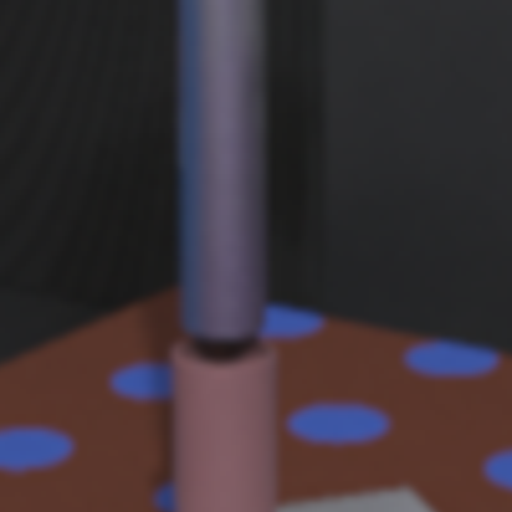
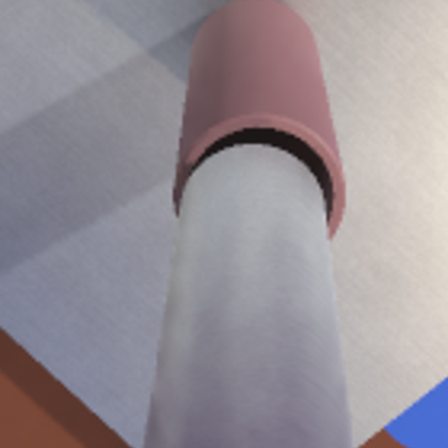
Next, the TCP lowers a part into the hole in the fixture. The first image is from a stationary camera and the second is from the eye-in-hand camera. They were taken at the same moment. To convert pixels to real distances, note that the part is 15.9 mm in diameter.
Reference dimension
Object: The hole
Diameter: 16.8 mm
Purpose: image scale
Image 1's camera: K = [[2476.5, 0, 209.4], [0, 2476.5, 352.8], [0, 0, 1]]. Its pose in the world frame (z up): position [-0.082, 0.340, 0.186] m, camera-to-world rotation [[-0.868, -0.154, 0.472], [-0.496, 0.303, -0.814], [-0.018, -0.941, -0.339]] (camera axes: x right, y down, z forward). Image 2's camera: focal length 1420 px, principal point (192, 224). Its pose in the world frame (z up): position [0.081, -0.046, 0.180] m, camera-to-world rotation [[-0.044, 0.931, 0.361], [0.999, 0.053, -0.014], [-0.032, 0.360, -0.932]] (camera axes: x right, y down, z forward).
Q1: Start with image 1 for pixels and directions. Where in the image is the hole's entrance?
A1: (223, 350)
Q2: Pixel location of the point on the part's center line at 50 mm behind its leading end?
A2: (222, 72)
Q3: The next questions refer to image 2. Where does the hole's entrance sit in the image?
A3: (259, 198)
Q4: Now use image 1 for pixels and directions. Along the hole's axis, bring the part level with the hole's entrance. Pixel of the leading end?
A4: (225, 348)
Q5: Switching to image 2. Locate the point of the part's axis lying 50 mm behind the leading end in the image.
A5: (248, 429)
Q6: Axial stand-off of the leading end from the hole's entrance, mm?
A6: 3.0 mm
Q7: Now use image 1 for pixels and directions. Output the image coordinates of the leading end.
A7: (225, 333)
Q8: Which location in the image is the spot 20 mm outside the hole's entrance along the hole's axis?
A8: (221, 248)
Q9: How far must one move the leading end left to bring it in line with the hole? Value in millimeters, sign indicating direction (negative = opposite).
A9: 0.4
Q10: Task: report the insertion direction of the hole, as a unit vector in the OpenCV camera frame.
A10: [0.02, 0.94, 0.34]
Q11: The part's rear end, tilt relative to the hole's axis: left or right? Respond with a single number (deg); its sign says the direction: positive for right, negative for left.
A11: 0.5
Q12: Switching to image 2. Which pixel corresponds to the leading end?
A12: (252, 207)
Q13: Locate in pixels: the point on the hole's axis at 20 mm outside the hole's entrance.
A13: (261, 266)
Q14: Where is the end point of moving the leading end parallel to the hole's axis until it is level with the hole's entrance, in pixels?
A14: (252, 197)
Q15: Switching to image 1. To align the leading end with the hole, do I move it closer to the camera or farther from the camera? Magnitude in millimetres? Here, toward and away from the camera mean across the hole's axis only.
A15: Closer, 0.7 mm
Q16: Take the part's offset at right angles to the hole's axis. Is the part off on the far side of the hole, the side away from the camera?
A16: Yes
